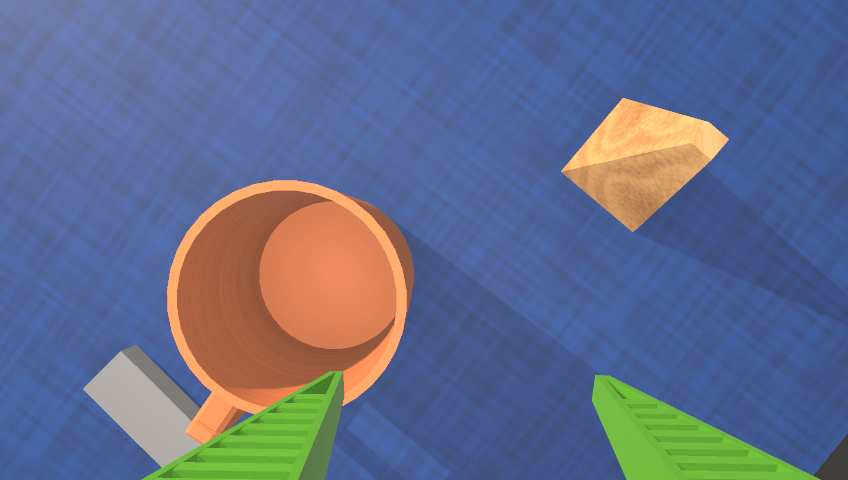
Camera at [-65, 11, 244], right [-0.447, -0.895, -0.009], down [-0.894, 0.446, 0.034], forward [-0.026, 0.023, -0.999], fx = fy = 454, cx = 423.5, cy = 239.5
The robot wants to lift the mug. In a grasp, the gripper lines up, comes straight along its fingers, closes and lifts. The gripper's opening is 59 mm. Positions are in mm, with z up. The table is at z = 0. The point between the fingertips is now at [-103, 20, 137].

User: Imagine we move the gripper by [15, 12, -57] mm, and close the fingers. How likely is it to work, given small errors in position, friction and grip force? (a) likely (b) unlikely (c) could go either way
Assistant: c
